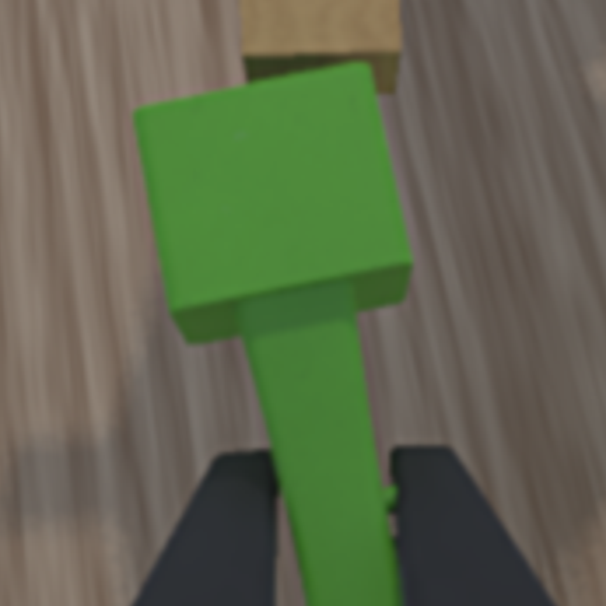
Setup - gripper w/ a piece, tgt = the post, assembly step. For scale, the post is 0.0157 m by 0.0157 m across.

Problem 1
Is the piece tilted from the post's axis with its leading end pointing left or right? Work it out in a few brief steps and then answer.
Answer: Leading end at (255, 116)
30 mm back along its center line: (313, 403)
If it were straight, that would be at (262, 410)
The difference has a component of 51.6 px right
At about 10.12 px/mm, that's 51.6 / 10.12 = 5.1 mm
Its rear end leans asin(5.1 / 30) = 10° that way, so its leading end points left
Answer: left

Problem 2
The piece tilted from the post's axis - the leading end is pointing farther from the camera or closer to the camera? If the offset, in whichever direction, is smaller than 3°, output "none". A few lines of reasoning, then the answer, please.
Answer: If it were straight, the piece would be seen about 75° from end-on
It's seen about 74° from end-on
Its rear end leans 75 - 74 = 1° closer to the camera, so its leading end points farther from the camera
Answer: none

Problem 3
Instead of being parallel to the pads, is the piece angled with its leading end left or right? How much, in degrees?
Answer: 10° left
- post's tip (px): (322, 75)
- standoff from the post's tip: 4.2 mm
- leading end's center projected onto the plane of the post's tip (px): (254, 77)
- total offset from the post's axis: 7.0 mm
